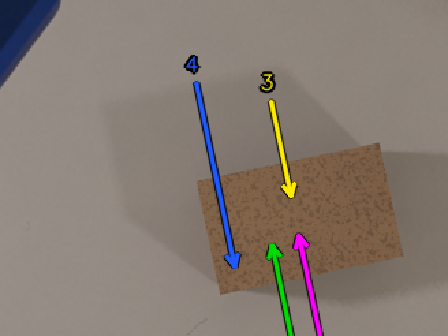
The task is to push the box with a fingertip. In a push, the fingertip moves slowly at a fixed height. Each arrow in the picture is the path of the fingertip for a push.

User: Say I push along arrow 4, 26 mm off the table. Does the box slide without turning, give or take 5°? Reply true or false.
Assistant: false

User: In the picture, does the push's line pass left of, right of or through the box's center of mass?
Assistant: Left of it

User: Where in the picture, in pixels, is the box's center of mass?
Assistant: (296, 218)

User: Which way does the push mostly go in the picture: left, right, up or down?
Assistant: down

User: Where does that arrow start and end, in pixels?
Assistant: From (196, 83) to (234, 266)
